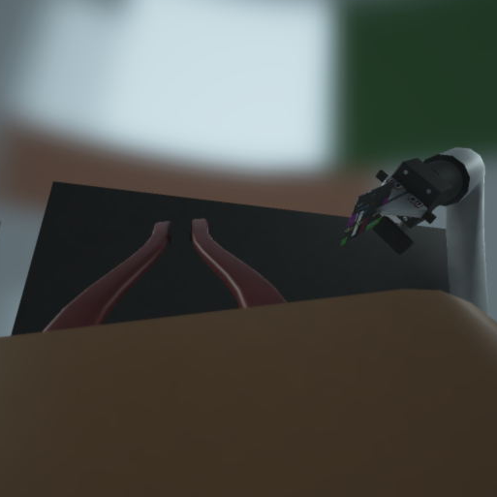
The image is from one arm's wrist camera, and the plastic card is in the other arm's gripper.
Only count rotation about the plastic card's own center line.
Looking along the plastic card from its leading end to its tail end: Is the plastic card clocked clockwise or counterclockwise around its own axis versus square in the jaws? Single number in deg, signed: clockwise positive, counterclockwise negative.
-15
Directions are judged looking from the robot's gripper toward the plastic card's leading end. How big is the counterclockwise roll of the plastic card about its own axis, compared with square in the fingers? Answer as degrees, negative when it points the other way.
-15
